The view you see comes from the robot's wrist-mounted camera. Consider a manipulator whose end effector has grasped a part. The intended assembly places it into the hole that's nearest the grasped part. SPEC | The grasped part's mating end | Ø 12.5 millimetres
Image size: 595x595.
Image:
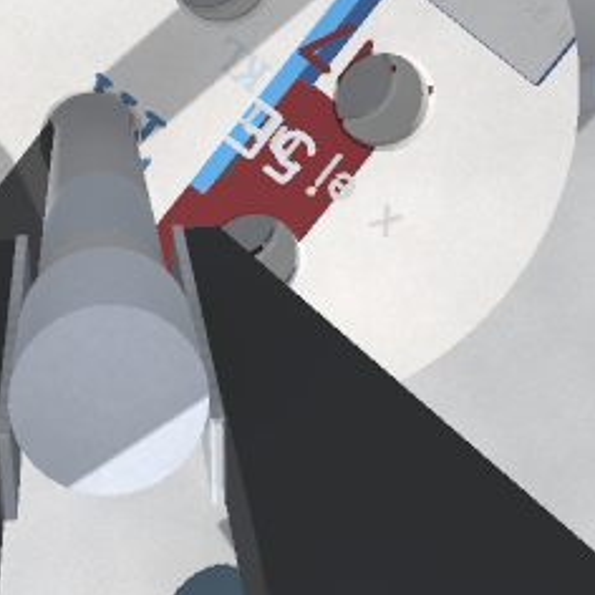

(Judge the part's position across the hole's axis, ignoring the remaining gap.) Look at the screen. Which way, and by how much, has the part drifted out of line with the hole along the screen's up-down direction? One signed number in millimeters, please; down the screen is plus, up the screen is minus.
-1 mm
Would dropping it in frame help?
Yes
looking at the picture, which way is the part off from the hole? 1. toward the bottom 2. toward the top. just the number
2
